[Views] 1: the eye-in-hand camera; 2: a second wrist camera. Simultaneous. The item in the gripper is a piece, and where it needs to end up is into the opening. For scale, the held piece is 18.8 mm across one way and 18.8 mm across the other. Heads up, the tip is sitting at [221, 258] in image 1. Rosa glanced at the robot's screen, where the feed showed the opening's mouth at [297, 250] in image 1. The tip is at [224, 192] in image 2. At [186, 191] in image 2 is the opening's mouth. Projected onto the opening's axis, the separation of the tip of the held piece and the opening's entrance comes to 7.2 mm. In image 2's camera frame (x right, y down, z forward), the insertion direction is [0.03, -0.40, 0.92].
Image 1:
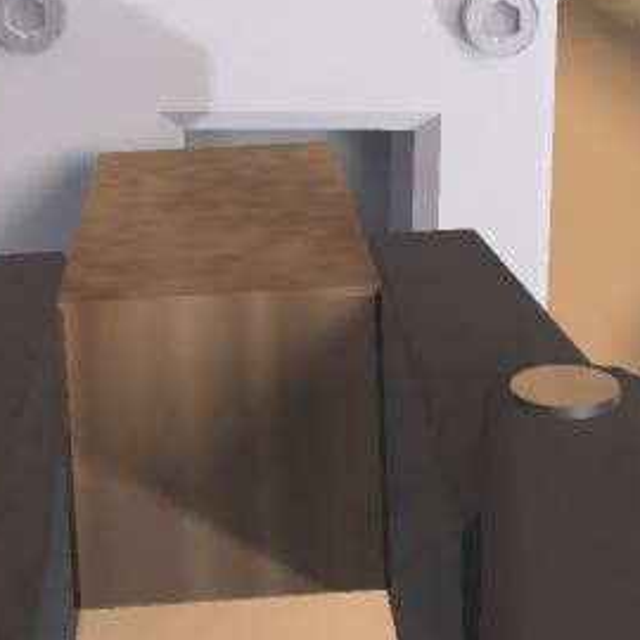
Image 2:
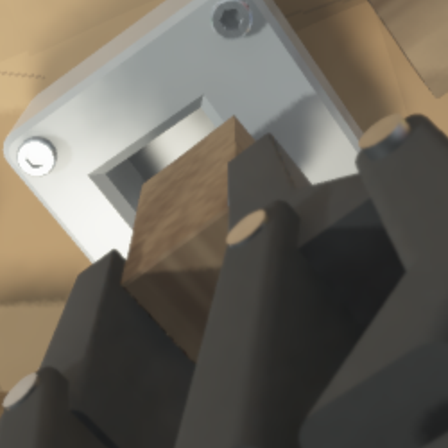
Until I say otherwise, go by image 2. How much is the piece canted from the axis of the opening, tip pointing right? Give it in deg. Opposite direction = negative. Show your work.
Tip at [224, 192]
20 mm back along its center line: [224, 243]
If it were straight, that would be at [224, 243]
The difference has a component of 0.0 px right
At about 6.99 px/mm, that's 0.0 / 6.99 = 0.0 mm
Its rear end leans asin(0.0 / 20) = 0° that way
So: 0
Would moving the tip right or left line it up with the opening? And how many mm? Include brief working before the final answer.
Tip at [224, 192], opening at [186, 191]
Gap along the axis ≈ 7.2 mm
Pushed straight in, it lands at [224, 177]
Its miss has a component of 36.5 px right
Scale that way ≈ 5.87 px/mm
Offset = 36.5 / 5.87 = 6.2 mm
So: Left, 6.2 mm
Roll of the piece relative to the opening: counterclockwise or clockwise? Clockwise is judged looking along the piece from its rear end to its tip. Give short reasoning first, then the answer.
Across its tip, its midline runs from [181, 223] to [268, 160]
Matched to the opening, that would run from [179, 221] to [270, 162]
So it's rolled about 3° counterclockwise
So: Counterclockwise
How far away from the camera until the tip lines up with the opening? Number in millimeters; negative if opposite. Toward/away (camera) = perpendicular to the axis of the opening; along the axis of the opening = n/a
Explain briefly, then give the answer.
Image 2: tip at [224, 192], opening at [186, 191]
Image 1: tip at [221, 258], opening at [297, 250]
Let g be the gap along the axis, d the offset away from image 2's camera, and s the offset to the right in image 2
s ≈ 6.2 mm
In image 2 it looks -0.4 mm out along the axis: 0.36 g + 0.93 d - 0.05 s = -0.4
In image 1 it looks -0.5 mm out along the axis: 0.3 g - 0.62 d - 0.72 s = -0.5
Solving: g = 7.2 mm, d = -2.9 mm
So: 2.9
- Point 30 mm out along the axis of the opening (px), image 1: [322, 384]
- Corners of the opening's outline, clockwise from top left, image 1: [180, 134], [417, 135], [411, 362], [178, 364]
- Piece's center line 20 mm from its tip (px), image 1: [223, 347]
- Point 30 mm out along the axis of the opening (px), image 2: [179, 267]
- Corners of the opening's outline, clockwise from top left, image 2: [103, 177], [200, 110], [269, 204], [174, 265]
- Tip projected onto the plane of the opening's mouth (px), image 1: [220, 232]
